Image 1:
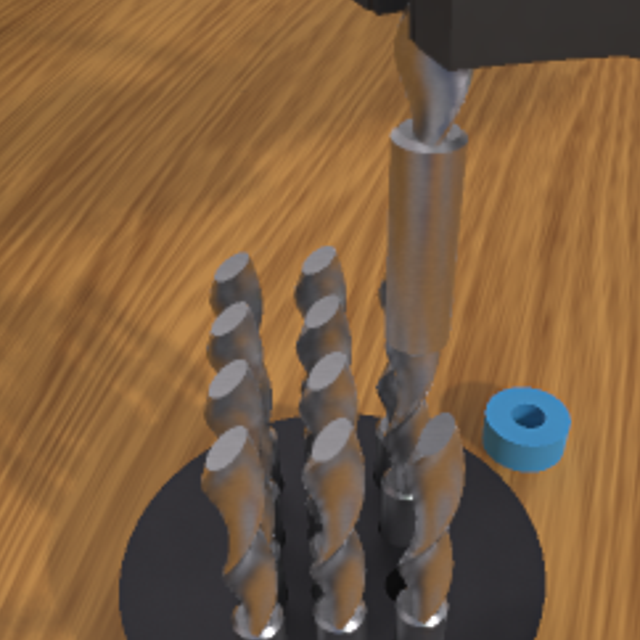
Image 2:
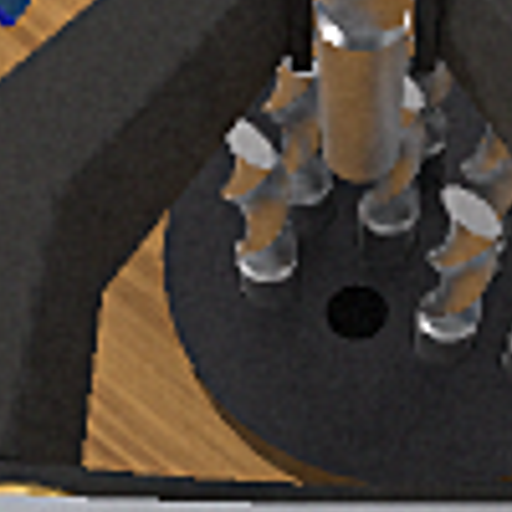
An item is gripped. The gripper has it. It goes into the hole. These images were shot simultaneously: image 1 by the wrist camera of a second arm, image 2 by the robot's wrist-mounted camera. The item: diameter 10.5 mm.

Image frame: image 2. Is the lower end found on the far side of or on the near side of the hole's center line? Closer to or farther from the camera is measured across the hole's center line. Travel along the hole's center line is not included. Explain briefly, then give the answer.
Image 2: lower end at [361, 151], hole at [356, 312]
Image 1: lower end at [417, 339], hole at [410, 585]
Let g be the gap along the axis, d the offset away from image 2's camera, and s the offset to the right in image 2
s ≈ 0.3 mm
In image 2 it looks 23.1 mm out along the axis: 0.3 g + 0.95 d = 23.1
In image 1 it looks 40.8 mm out along the axis: 0.57 g - 0.39 d + 0.72 s = 40.8
Solving: g = 72.2 mm, d = 1.5 mm
=> Far side
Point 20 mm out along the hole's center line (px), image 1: [413, 530]
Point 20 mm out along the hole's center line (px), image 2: [357, 279]
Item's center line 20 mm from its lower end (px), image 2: [361, 85]
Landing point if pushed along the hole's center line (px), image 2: [358, 304]
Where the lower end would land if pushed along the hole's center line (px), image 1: [402, 586]
